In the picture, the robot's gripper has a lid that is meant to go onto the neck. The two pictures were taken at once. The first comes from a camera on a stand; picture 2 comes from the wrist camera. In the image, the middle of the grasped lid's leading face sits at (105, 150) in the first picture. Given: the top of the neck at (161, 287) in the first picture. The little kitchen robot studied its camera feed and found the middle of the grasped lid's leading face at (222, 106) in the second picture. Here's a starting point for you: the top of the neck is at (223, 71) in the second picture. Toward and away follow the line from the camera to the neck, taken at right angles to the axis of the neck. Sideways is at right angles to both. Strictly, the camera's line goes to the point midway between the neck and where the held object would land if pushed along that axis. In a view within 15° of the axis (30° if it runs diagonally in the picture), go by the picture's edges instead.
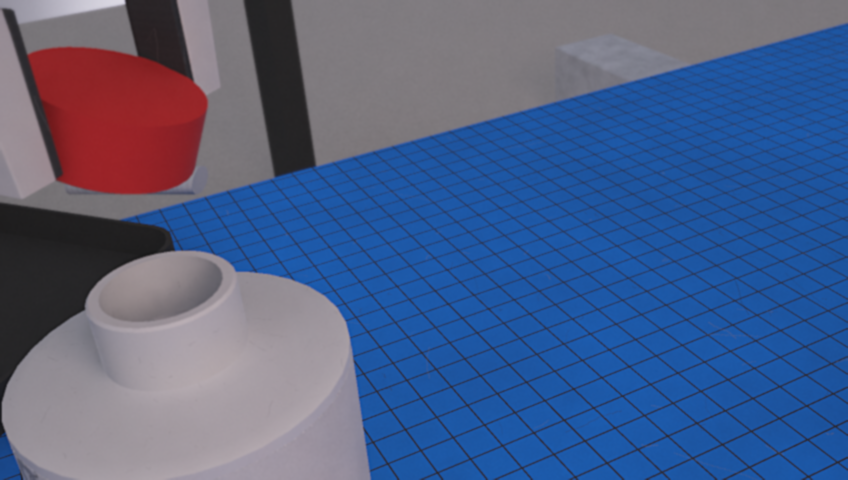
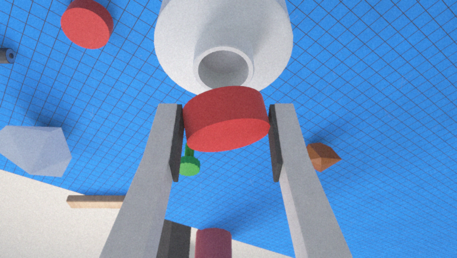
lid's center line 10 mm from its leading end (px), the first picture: (111, 108)
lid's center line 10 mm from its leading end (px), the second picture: (226, 126)
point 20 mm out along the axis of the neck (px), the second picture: (223, 96)
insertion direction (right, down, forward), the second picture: [0.00, -0.75, 0.66]
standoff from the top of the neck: 33.5 mm
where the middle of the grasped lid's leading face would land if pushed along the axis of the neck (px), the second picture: (223, 62)
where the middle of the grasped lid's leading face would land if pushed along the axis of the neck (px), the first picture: (141, 282)
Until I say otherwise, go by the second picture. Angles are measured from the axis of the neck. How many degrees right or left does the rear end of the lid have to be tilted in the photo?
11.0° left.
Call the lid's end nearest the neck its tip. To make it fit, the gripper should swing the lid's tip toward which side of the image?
Right
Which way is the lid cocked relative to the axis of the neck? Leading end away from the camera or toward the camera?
toward
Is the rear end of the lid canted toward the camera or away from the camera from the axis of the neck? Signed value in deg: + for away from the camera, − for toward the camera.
18.9
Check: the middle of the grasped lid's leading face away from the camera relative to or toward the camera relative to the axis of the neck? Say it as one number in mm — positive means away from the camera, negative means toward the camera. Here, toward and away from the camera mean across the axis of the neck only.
-6.0
